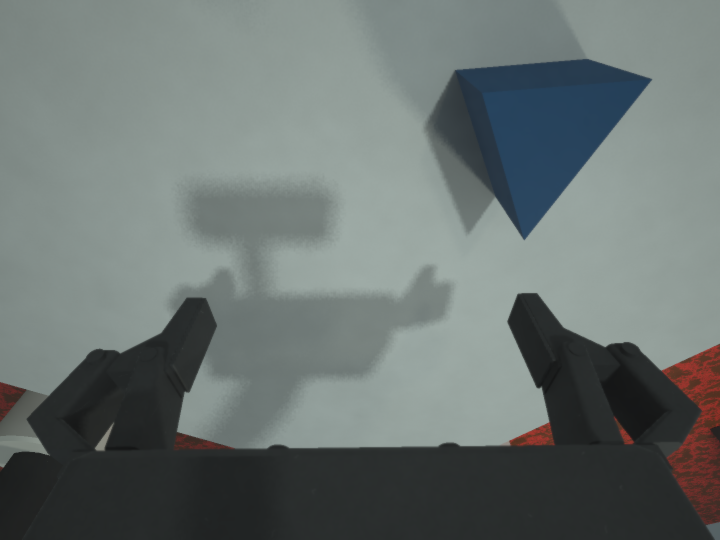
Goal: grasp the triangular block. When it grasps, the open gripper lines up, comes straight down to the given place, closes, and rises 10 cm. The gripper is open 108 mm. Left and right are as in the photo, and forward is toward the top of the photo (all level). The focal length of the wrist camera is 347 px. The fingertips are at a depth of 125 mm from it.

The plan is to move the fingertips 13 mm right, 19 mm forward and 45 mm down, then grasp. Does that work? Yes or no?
No

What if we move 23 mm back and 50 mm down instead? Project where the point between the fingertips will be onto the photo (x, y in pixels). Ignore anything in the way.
(360, 270)

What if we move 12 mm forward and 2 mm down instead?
(361, 280)

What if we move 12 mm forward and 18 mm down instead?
(361, 252)

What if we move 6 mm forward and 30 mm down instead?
(361, 247)
